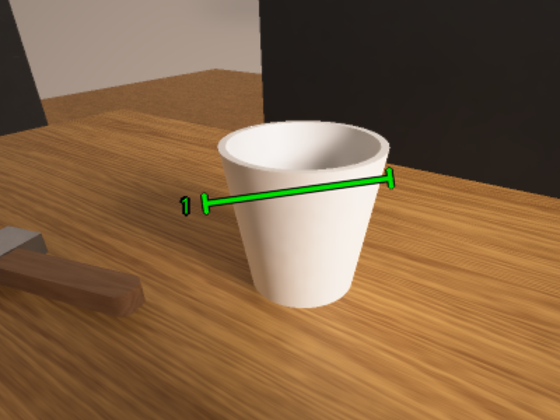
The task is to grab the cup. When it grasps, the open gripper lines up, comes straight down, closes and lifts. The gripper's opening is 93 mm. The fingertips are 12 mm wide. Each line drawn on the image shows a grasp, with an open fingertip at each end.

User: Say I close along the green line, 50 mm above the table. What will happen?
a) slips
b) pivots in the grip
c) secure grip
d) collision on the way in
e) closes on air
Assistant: c
